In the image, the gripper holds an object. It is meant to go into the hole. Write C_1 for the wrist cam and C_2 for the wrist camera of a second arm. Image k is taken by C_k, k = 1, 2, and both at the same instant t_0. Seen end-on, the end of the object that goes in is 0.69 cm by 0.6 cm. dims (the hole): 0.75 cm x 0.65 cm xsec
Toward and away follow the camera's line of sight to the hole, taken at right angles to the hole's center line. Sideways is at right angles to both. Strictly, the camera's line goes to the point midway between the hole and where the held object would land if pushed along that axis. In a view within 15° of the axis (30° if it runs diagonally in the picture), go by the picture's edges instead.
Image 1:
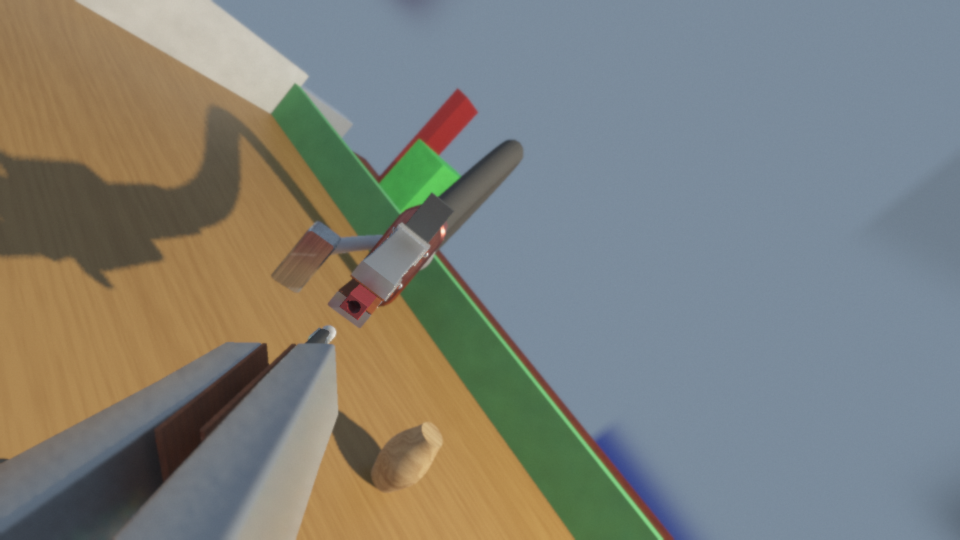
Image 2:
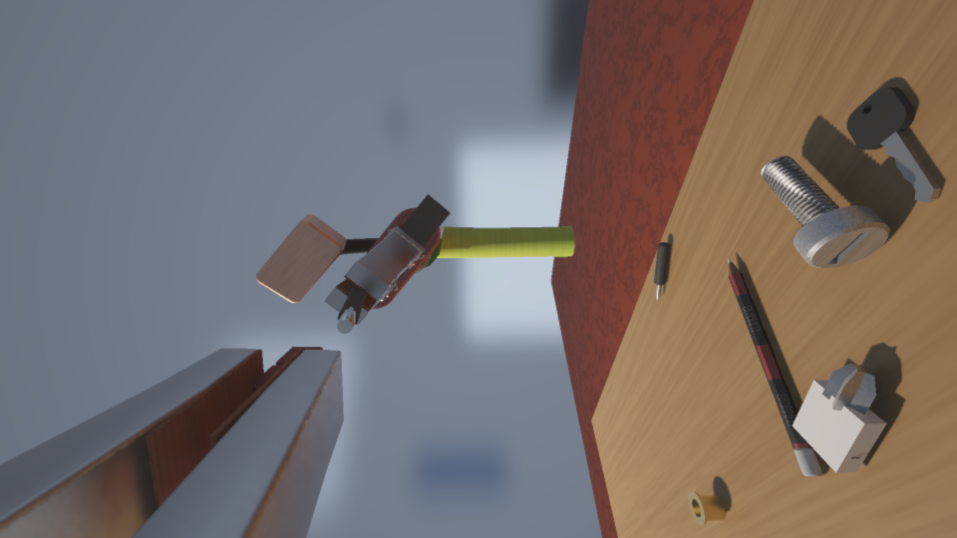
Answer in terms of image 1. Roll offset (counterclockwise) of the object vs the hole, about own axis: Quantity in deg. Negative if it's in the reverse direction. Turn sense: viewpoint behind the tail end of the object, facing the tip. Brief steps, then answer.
Across its tip, its midline runs from (319, 329) to (336, 335)
Matched to the hole, that would run from (321, 327) to (335, 337)
So it's rolled about 18° counterclockwise
Final answer: 18
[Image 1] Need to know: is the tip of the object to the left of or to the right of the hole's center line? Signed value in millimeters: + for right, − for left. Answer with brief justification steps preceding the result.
Tip at (328, 332), hole at (353, 306)
Gap along the axis ≈ 29.6 mm
Pushed straight in, it lands at (350, 308)
Its miss has a component of 3.3 px left
Scale that way ≈ 2.13 px/mm
Offset = 3.3 / 2.13 = 1.5 mm
Final answer: -1.5
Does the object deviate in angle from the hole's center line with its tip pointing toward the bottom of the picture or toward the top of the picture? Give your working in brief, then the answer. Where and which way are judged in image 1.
Tip at (328, 332)
10 mm back along its center line: (321, 339)
If it were straight, that would be at (318, 342)
The difference has a component of 3.0 px toward the top of the picture
At about 2.53 px/mm, that's 3.0 / 2.53 = 1.2 mm
Its tail end leans asin(1.2 / 10) = 7° that way, so its tip points toward the bottom of the picture
Final answer: Down
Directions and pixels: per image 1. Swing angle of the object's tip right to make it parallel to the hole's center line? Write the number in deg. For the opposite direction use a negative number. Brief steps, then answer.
Tip at (328, 332)
10 mm back along its center line: (321, 339)
If it were straight, that would be at (318, 342)
The difference has a component of 2.9 px right
At about 2.74 px/mm, that's 2.9 / 2.74 = 1.1 mm
Its tail end leans asin(1.1 / 10) = 6° that way, so its tip points left
Final answer: 6
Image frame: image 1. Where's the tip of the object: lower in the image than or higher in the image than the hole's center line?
Lower
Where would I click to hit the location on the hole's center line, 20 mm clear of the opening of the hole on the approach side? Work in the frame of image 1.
(340, 321)
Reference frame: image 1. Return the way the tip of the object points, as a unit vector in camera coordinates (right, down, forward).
[-0.15, -0.09, 0.98]
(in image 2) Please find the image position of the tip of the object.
(344, 326)
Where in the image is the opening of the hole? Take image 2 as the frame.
(309, 362)
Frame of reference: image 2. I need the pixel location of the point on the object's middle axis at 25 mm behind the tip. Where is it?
(352, 307)
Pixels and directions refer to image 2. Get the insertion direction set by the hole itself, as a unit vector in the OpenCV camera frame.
[0.05, 0.20, -0.98]
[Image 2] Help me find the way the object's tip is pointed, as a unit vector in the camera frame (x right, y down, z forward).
[0.21, 0.20, -0.96]
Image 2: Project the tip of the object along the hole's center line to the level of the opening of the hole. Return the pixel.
(315, 361)
